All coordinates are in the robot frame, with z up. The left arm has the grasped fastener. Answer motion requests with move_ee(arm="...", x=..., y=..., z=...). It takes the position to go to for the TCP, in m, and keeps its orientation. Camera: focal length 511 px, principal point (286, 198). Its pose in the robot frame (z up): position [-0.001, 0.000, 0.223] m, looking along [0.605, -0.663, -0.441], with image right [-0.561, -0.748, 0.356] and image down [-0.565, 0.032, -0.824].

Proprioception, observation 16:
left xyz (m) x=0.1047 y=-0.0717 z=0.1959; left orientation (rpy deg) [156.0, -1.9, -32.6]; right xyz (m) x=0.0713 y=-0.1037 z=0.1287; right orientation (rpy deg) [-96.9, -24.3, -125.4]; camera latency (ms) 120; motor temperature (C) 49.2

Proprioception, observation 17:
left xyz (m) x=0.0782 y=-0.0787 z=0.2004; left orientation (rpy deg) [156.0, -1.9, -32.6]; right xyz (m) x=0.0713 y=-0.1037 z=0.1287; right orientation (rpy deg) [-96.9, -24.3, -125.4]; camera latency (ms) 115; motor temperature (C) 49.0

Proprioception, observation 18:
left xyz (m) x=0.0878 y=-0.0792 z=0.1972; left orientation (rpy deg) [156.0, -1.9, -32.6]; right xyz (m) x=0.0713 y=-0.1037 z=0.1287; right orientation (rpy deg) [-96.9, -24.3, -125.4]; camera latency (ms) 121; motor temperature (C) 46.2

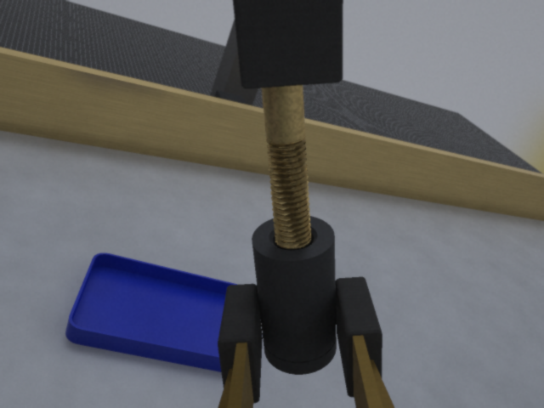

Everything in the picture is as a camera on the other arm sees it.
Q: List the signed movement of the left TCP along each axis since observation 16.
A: x=-0.0169 y=-0.0075 z=0.0013
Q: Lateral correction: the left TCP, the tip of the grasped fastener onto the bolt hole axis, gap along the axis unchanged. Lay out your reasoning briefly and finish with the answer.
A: Now at x=0.0878 y=-0.0792 z=0.1972
Move by x=0.0020 y=-0.0014 z=0.0000
x: 0.0878 + 0.0020 = 0.0898
y: -0.0792 - 0.0014 = -0.0806
z: 0.1972 + 0.0000 = 0.1972
Final answer: move_ee(arm="left", x=0.0898, y=-0.0806, z=0.1972)
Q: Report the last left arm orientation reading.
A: [156.0, -1.9, -32.6]
